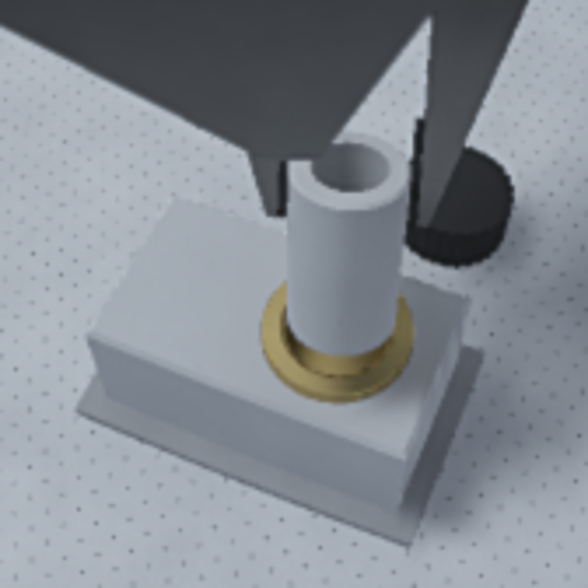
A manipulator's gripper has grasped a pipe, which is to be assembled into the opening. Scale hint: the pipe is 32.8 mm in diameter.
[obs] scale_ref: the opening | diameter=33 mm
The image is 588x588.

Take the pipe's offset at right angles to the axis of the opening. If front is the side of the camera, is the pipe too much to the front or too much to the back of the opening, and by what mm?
Too much to the front, 6 mm.
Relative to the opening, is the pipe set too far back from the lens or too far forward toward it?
Too far forward toward the lens, 6 mm.
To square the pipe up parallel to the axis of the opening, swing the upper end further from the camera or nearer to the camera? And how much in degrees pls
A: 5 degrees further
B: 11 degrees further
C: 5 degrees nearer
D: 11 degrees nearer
D
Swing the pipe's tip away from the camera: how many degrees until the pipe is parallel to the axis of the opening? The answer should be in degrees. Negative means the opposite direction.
11
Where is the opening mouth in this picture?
(337,326)
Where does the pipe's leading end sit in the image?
(341,314)
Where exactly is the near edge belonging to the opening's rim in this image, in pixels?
(335,372)
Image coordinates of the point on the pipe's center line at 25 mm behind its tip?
(345,254)
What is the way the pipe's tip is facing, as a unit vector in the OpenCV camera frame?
[-0.07, 0.71, 0.71]
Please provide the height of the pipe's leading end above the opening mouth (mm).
17 mm
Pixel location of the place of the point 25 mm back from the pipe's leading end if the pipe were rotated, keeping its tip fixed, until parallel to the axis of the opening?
(344,267)
